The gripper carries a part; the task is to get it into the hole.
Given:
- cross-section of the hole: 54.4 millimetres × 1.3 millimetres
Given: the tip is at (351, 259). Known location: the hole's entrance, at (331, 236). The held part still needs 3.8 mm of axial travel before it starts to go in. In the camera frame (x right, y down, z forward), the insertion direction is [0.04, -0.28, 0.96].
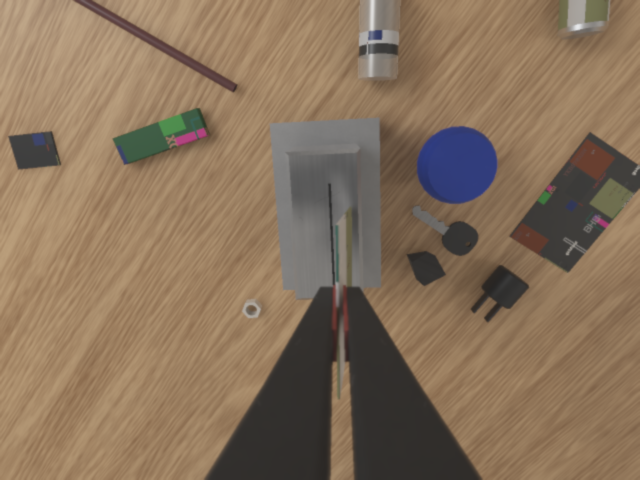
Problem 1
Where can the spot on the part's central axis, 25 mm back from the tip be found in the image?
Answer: (348, 270)
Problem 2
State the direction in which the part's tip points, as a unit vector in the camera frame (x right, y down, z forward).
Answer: [0.12, -0.14, 0.98]
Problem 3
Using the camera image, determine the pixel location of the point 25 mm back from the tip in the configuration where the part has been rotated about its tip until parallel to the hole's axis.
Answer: (352, 278)
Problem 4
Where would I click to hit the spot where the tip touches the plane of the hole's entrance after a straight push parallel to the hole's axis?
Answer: (350, 257)
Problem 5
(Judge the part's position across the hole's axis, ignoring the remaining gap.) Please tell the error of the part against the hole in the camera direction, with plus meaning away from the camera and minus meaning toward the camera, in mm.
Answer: +11.4 mm
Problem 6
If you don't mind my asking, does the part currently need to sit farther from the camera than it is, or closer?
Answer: closer
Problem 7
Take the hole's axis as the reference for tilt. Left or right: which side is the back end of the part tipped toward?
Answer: Left
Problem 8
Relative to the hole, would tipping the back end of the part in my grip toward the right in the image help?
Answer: Yes
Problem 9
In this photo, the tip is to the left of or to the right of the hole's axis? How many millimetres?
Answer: 9.3 mm right
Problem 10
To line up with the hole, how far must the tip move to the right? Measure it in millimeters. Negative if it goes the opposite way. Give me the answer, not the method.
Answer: -9.3
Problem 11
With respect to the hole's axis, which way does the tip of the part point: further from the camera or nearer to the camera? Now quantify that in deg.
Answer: 8 degrees further
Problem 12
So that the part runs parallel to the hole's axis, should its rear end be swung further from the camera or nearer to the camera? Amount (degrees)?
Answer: 8 degrees further
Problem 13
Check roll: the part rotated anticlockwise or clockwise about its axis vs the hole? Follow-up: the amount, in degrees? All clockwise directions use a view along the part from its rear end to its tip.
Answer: 1 degree clockwise
